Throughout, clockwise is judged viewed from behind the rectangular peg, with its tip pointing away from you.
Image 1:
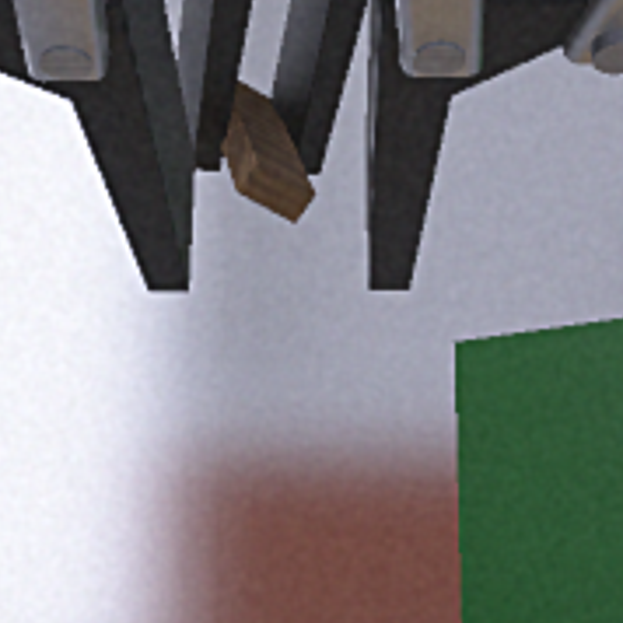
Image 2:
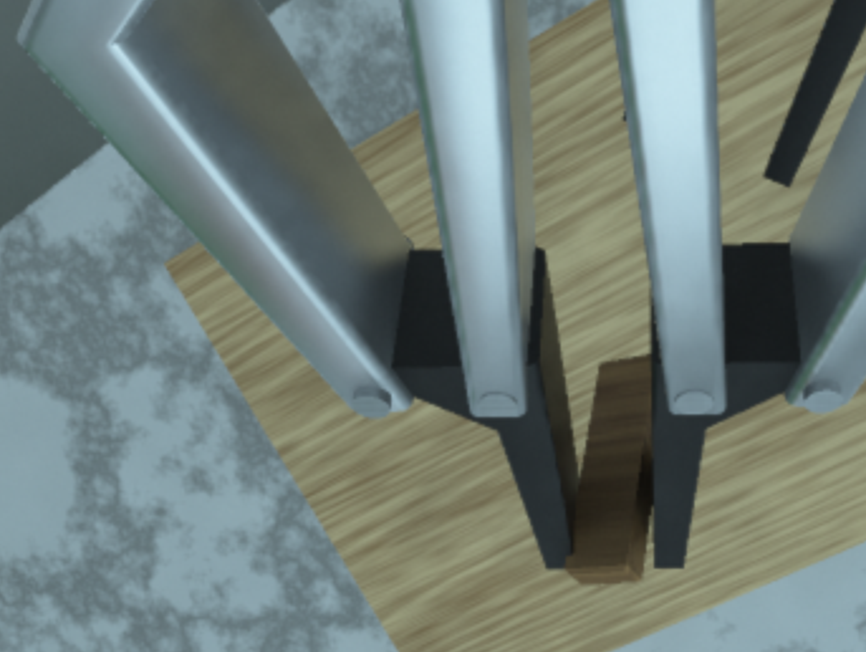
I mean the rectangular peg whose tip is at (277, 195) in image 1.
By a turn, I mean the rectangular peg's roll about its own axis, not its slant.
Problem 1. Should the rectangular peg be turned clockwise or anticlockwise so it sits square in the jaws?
Clockwise
